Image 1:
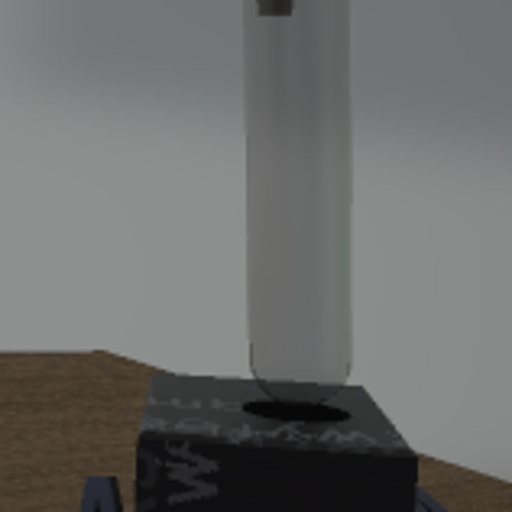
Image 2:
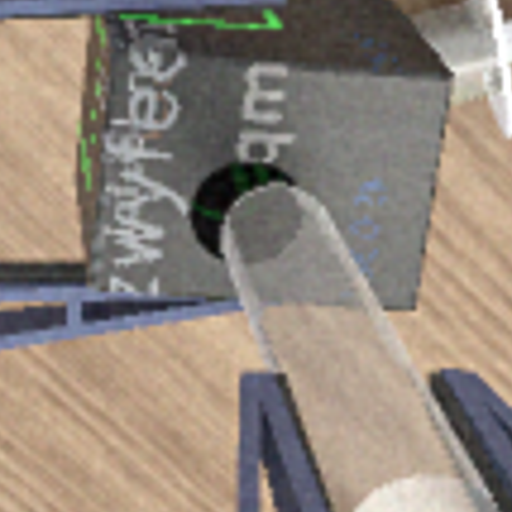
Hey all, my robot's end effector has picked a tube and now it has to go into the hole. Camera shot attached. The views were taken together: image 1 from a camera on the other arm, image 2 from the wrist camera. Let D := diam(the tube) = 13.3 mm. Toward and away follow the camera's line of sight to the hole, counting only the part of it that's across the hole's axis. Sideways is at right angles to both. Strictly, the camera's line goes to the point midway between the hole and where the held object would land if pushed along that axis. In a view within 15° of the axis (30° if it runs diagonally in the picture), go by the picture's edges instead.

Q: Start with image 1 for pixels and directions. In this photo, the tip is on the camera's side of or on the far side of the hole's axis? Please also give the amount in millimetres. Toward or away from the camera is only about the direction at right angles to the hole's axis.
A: 3.0 mm to the far side
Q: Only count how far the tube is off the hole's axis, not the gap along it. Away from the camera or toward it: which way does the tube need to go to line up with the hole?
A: toward
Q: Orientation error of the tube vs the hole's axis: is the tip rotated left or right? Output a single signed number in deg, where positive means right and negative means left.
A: 4
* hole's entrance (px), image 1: [295, 411]
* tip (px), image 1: [300, 405]
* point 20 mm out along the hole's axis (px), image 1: [304, 258]
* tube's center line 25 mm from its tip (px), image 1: [298, 216]
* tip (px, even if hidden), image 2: [269, 222]
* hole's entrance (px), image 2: [246, 213]
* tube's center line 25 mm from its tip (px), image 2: [304, 297]
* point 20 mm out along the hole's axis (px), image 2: [271, 282]
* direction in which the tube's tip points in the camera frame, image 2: [0.00, -0.23, 0.97]
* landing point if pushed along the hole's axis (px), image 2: [269, 221]
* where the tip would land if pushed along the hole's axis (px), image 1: [300, 407]
